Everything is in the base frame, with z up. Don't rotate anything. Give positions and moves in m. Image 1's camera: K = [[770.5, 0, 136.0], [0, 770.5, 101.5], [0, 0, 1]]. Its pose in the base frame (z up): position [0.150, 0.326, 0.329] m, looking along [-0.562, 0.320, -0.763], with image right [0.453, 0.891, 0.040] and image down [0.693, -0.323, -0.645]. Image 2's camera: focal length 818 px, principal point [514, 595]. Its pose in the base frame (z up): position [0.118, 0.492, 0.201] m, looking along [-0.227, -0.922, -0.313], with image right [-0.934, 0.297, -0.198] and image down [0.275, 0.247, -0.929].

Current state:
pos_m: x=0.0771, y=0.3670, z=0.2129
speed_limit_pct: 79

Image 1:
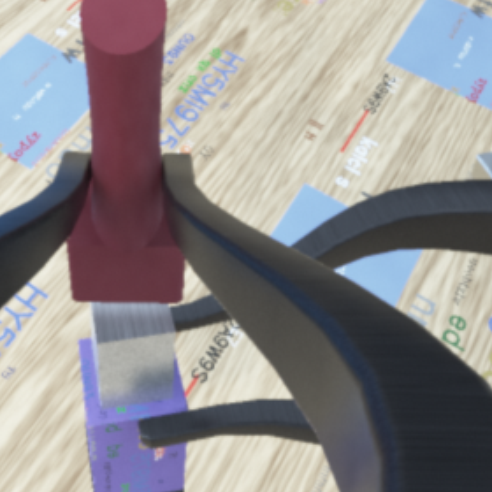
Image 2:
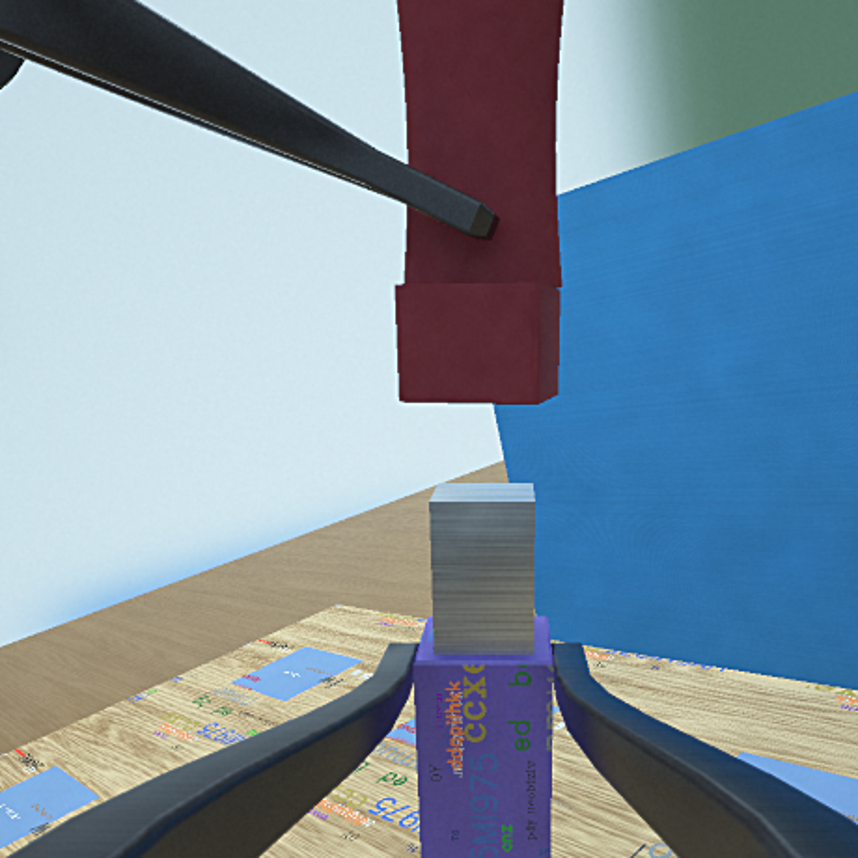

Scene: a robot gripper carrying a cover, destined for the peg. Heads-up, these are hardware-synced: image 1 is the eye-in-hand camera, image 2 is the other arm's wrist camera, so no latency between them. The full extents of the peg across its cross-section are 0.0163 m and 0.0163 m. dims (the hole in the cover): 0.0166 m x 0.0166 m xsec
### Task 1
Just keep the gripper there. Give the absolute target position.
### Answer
x=0.0771, y=0.3670, z=0.2129
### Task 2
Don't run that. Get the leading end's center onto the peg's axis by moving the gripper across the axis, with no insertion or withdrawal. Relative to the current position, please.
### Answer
x=0.0000, y=0.0000, z=0.0000
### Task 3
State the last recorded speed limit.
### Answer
79%
